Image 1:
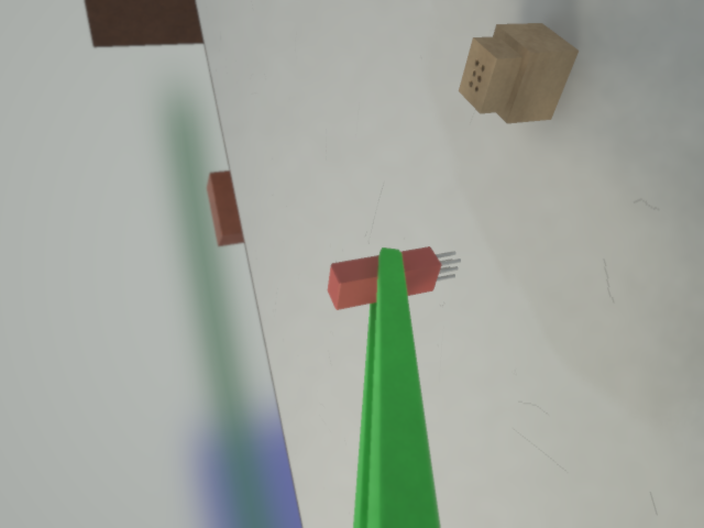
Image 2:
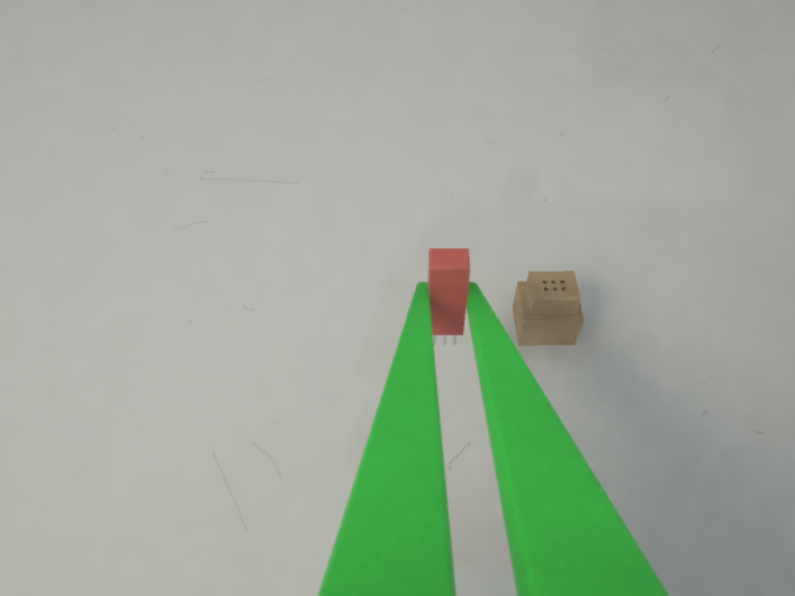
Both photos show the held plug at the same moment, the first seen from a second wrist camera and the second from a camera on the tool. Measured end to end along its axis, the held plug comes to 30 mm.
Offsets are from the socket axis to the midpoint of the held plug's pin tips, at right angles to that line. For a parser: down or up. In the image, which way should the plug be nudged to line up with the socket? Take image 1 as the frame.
up
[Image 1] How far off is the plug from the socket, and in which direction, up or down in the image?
42.1 mm down
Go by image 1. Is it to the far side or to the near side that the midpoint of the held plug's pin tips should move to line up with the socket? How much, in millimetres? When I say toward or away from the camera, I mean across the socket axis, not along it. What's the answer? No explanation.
near side, 1.3 mm
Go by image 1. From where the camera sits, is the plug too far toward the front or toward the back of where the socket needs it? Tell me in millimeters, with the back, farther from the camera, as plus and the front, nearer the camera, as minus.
+1.3 mm
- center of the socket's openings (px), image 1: (476, 76)
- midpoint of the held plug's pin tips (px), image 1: (454, 264)
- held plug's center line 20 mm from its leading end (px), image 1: (375, 279)
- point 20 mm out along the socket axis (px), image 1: (397, 80)
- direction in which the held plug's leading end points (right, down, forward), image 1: [0.93, -0.16, 0.32]
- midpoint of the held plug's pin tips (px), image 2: (443, 339)
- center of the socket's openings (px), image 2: (554, 285)
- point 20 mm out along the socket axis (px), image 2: (568, 236)
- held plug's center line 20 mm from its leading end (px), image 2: (447, 288)
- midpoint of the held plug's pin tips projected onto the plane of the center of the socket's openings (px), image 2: (441, 361)
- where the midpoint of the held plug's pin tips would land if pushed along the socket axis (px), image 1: (490, 258)
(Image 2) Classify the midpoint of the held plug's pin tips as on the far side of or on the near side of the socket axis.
near side
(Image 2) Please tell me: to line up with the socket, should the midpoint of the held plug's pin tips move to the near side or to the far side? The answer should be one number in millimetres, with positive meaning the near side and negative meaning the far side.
-33.3
